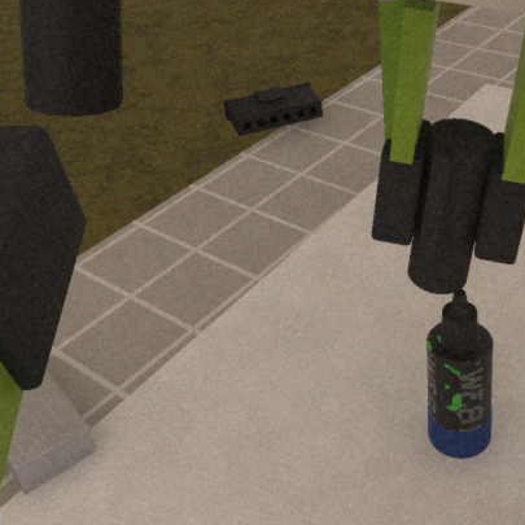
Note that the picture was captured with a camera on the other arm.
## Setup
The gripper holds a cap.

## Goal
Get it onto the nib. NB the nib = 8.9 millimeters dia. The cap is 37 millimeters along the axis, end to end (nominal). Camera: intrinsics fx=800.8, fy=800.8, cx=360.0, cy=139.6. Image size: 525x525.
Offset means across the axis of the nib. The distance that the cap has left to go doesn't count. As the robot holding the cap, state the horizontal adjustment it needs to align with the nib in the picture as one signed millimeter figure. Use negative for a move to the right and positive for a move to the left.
-5.1 mm
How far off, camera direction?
3.7 mm too far from the camera.
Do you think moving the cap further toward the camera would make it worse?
No
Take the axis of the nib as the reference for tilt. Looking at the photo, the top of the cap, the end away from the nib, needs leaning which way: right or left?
left
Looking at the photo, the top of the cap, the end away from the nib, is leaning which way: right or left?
right
